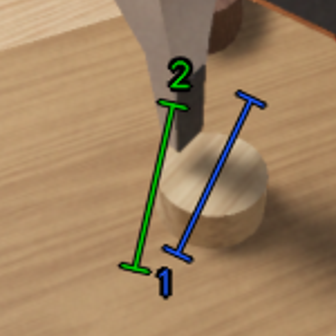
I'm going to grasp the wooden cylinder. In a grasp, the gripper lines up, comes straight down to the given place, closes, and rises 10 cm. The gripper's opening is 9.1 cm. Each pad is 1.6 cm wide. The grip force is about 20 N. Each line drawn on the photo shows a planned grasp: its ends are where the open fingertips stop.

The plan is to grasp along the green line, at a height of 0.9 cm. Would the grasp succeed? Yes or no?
No
